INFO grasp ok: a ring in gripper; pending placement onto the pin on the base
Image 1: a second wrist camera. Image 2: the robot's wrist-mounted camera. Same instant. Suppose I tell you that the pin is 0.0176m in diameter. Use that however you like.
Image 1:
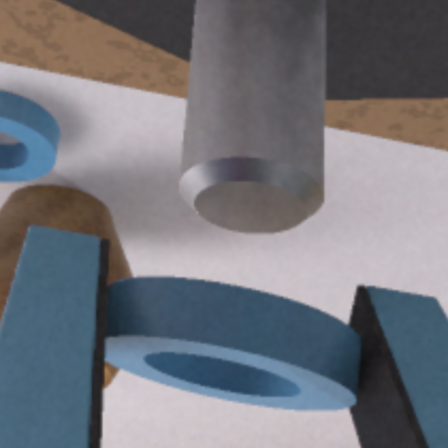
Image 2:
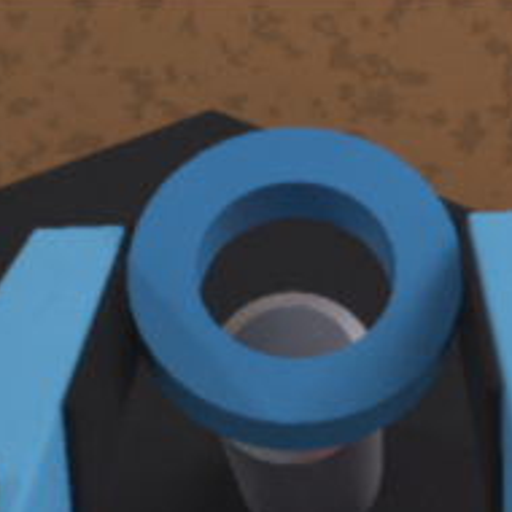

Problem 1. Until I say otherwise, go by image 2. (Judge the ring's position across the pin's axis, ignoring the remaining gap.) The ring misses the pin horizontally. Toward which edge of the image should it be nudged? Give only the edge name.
left
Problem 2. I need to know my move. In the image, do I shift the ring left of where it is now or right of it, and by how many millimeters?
Left of it, 2 mm
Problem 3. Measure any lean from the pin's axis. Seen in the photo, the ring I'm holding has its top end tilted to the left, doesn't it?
No
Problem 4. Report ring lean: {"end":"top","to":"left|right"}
{"end":"top","to":"right"}
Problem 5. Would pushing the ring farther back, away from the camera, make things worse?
Yes
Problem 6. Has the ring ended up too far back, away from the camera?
Yes
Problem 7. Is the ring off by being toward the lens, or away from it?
Away from the lens, 3 mm.
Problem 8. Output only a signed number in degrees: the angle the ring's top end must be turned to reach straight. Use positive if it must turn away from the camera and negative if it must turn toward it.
-9.2
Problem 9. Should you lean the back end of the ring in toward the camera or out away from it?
toward
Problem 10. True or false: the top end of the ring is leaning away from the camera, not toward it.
True
